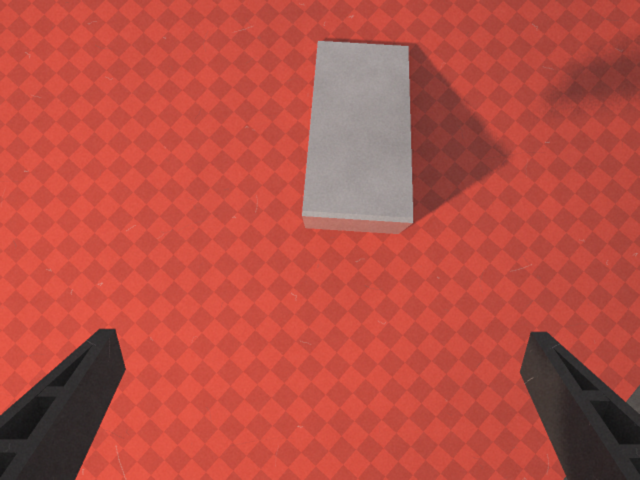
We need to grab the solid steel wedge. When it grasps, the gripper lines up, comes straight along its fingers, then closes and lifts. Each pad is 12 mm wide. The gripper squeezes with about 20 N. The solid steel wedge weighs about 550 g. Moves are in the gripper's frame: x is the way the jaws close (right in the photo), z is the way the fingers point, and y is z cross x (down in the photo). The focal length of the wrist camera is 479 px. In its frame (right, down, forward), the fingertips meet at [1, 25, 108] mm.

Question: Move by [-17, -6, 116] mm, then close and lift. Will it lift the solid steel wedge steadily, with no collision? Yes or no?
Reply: No
